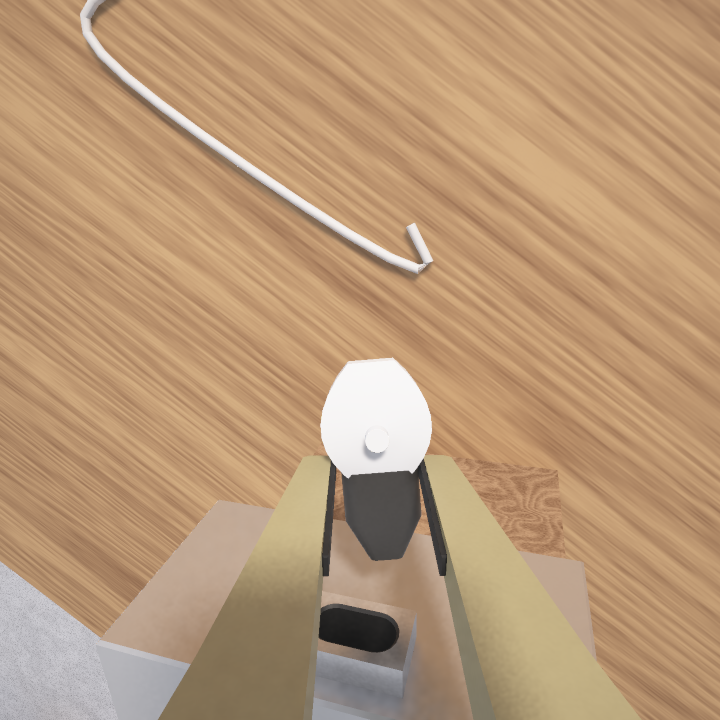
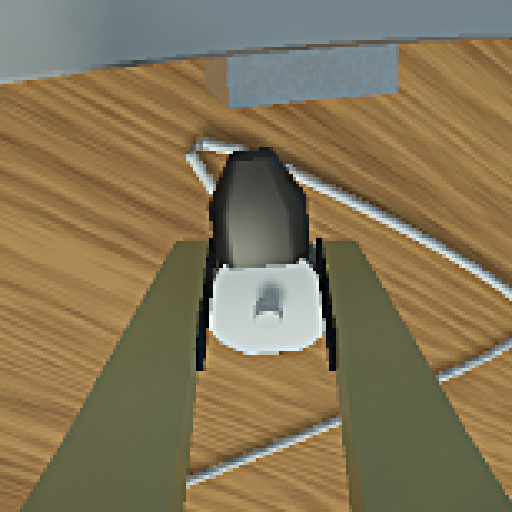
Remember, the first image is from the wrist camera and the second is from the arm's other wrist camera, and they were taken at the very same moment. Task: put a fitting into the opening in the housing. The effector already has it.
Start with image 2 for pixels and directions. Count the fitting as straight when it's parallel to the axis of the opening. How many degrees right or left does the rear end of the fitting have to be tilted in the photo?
3° left.
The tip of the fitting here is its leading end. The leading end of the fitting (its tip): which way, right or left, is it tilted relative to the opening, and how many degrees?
Left, 3°
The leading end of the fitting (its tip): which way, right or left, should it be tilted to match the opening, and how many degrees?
Right, 3°
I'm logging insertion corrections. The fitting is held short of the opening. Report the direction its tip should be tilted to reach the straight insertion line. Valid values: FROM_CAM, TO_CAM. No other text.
FROM_CAM
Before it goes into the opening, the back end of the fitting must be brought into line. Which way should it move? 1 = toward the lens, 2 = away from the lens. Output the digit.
1
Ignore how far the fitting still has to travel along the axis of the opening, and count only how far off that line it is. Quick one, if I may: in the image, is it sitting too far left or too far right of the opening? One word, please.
left
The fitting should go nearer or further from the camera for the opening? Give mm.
Nearer, 8 mm.
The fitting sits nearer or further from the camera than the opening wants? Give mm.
Further, 8 mm.
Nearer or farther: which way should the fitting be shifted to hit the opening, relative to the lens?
Nearer
